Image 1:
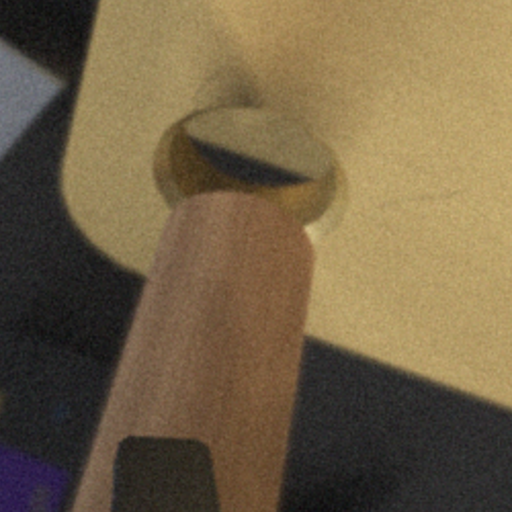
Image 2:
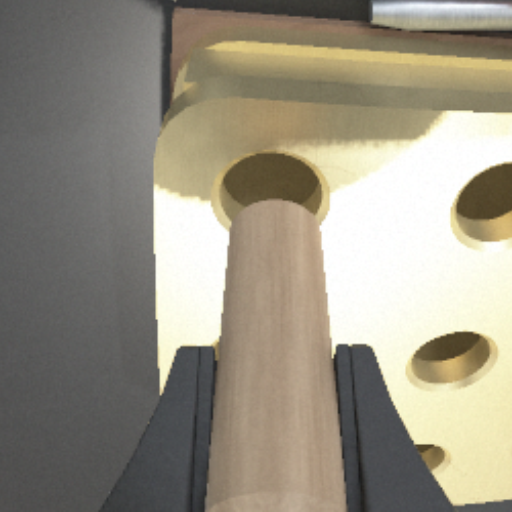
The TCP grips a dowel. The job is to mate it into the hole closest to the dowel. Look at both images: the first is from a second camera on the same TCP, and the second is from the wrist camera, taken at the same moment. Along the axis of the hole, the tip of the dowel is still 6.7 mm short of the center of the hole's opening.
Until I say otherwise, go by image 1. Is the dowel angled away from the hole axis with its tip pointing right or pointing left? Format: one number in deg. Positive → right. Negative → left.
0

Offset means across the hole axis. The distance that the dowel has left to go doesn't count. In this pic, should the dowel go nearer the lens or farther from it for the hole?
Farther

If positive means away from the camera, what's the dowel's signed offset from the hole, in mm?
-0.7 mm
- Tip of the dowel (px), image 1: (242, 232)
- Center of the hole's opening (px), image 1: (248, 182)
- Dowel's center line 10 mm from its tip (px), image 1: (219, 324)
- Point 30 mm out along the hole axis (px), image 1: (173, 480)
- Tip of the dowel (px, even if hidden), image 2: (275, 229)
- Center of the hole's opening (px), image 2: (270, 200)
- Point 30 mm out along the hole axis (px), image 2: (270, 340)
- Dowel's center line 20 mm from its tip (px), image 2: (275, 324)
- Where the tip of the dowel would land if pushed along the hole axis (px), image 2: (274, 203)
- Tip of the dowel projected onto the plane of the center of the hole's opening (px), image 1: (255, 179)
